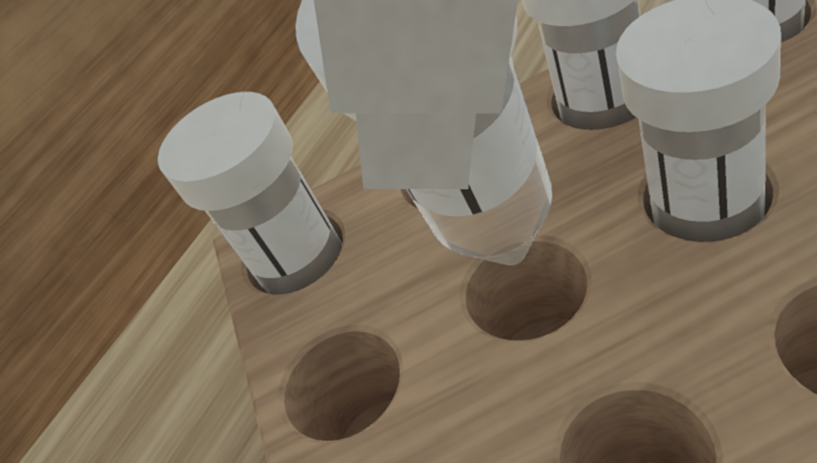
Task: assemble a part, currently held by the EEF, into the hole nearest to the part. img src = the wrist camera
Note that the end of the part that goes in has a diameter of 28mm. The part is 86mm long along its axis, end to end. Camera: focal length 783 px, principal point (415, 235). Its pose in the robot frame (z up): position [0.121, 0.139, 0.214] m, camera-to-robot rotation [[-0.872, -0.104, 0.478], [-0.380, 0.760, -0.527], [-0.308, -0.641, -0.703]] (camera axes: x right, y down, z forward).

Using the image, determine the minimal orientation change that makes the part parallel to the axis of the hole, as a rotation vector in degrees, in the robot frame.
[11, 4, 0]
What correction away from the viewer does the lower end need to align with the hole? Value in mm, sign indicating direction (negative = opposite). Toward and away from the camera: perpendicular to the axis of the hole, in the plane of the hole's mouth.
0
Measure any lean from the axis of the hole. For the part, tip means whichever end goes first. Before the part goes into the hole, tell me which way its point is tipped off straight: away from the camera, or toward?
Away
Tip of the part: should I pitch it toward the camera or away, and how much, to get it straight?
Toward, 12°
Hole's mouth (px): (523, 285)
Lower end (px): (512, 252)
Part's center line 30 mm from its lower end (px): (482, 188)
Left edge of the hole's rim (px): (465, 305)
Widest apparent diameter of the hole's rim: 124 px
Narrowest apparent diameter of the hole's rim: 96 px
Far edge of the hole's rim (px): (508, 242)
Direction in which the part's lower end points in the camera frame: [0.31, 0.47, 0.82]
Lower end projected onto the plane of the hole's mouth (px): (524, 286)
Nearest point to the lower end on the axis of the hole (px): (511, 251)
